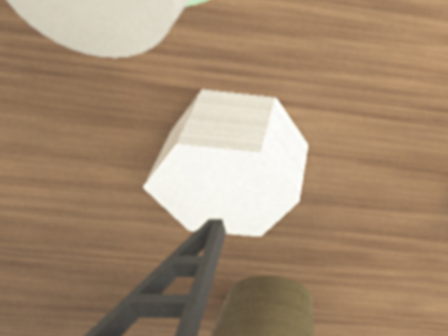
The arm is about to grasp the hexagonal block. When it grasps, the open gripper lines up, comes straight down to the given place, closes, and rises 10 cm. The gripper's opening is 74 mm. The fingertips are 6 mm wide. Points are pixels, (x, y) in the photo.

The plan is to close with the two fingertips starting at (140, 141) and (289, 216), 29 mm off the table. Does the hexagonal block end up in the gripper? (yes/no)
yes
